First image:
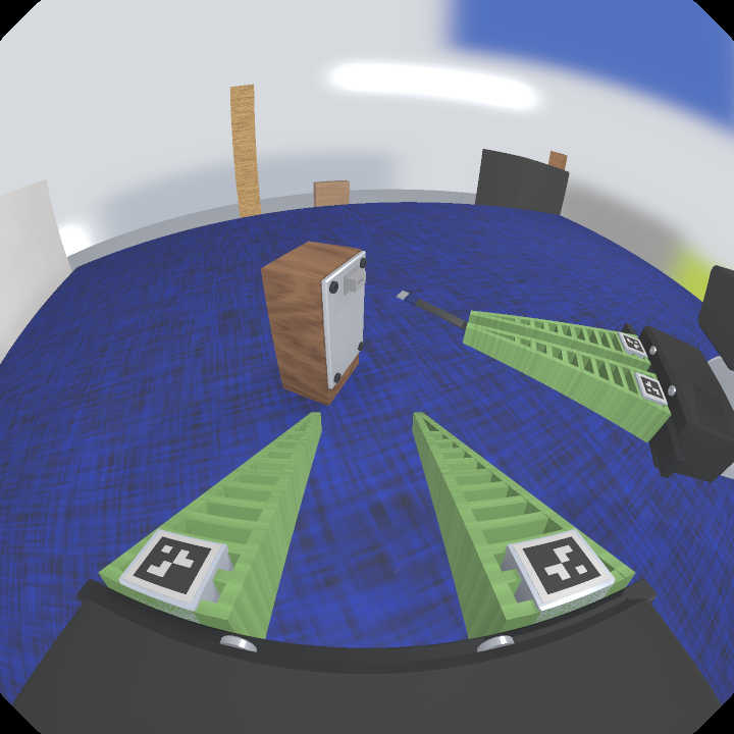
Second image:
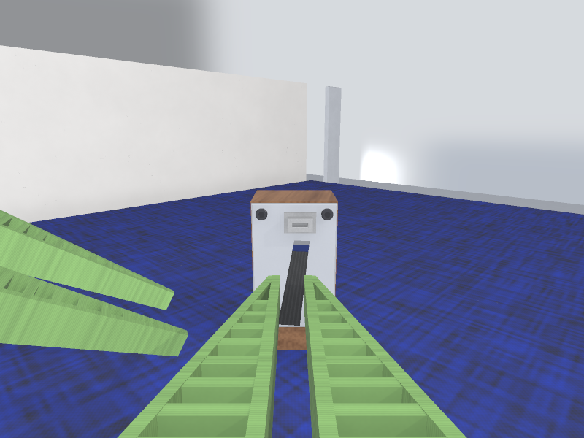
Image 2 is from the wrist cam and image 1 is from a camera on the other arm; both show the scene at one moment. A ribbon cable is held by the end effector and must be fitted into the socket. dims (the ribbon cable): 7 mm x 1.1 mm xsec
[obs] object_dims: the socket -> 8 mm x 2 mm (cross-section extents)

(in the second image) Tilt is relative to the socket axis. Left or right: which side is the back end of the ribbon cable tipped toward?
Left

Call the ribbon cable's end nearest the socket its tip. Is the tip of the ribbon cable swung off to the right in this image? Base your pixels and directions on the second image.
Yes.

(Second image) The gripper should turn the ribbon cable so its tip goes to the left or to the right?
So the tip goes to the left.

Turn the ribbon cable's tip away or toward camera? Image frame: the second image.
away

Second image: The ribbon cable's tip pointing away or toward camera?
toward

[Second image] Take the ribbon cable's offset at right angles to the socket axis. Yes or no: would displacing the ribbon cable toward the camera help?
Yes

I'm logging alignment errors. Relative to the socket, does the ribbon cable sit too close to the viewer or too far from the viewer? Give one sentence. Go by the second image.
It sits too far from the viewer.
